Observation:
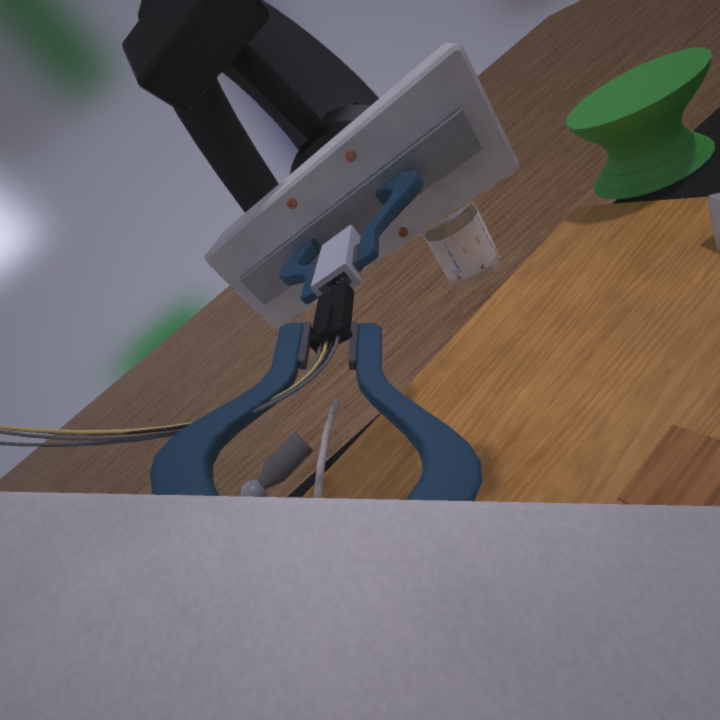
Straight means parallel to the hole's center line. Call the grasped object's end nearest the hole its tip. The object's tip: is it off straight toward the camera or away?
Toward, by 6.4°.

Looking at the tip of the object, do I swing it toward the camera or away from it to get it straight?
Away

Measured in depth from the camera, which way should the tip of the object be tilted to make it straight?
Away from the camera

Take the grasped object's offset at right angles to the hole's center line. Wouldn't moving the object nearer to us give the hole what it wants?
No

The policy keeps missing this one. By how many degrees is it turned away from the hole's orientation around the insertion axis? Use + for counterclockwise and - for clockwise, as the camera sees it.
-3.8°

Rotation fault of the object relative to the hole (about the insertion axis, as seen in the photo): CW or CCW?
CW

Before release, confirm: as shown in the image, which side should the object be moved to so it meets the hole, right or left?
Left

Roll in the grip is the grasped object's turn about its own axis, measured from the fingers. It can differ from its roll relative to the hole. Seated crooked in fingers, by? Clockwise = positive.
-31.8°
